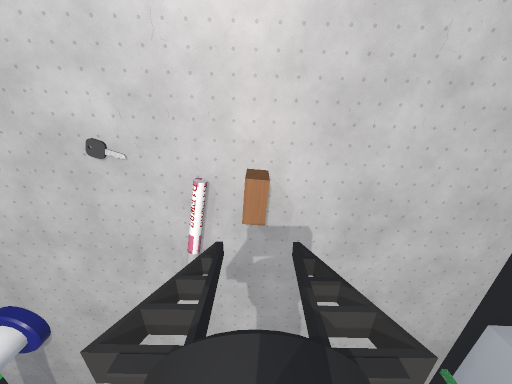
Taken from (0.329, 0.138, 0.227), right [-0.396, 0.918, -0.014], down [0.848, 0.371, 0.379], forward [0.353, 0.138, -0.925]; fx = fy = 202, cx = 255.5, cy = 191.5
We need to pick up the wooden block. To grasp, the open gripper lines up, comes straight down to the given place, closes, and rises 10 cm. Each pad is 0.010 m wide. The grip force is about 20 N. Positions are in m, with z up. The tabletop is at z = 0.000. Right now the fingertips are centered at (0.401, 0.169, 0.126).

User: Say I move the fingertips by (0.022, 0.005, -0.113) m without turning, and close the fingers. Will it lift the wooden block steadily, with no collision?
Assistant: Yes
